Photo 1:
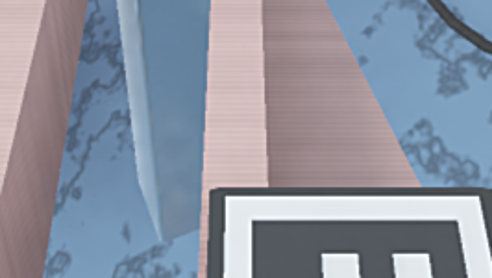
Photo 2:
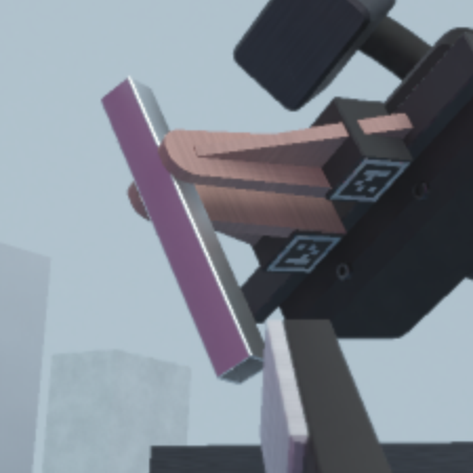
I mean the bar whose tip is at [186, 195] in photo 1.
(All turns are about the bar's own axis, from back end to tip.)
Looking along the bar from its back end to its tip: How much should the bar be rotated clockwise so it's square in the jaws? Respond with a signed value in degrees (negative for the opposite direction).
22

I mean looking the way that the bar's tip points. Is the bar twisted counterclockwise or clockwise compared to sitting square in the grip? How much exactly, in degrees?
22° counterclockwise

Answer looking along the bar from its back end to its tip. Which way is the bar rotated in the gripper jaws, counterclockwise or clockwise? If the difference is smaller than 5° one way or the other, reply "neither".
counterclockwise
